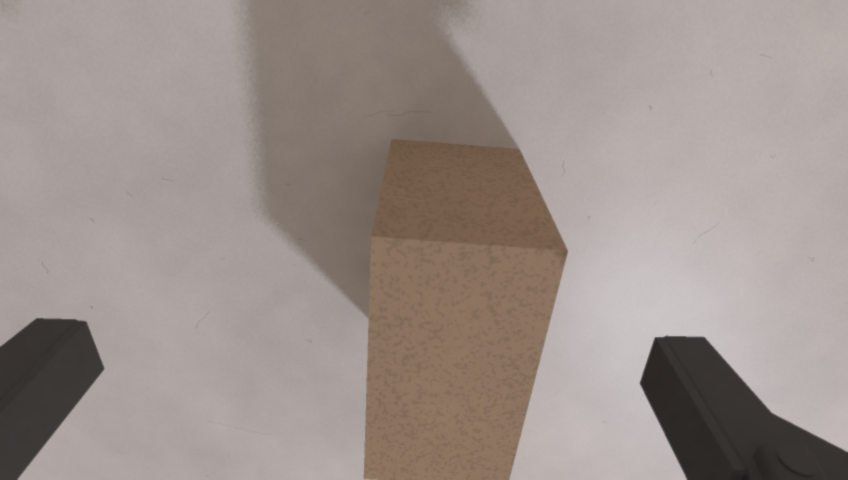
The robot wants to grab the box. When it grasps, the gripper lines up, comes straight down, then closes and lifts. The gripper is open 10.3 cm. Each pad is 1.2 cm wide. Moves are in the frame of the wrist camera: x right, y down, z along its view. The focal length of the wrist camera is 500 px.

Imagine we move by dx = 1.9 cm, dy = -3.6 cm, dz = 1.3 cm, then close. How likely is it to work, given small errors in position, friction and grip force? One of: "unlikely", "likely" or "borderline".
unlikely

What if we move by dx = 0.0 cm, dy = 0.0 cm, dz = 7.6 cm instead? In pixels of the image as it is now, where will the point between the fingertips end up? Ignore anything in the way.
[395, 302]

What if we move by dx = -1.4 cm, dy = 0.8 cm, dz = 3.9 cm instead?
[335, 348]

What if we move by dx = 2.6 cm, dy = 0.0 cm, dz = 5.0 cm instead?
[479, 313]

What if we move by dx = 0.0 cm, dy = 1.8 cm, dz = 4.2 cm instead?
[388, 385]
